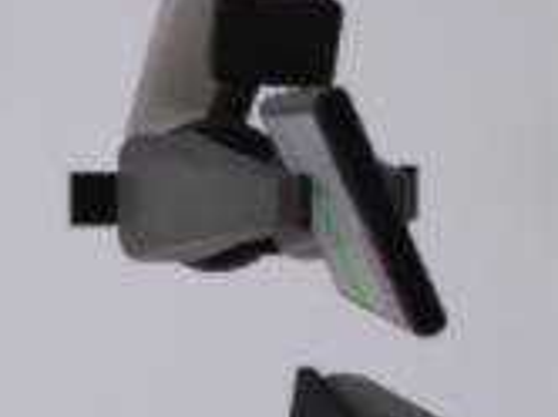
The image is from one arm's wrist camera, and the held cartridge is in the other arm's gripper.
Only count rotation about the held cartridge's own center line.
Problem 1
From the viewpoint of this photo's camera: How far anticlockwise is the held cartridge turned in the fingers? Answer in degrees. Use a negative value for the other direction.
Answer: 24.1
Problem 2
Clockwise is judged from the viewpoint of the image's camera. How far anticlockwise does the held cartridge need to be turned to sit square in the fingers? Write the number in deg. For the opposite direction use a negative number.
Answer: -24.1
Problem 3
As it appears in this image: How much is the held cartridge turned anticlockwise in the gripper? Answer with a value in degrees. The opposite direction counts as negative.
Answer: 24.1
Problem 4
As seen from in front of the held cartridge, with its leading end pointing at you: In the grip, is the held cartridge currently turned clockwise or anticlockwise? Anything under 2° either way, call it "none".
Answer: anticlockwise
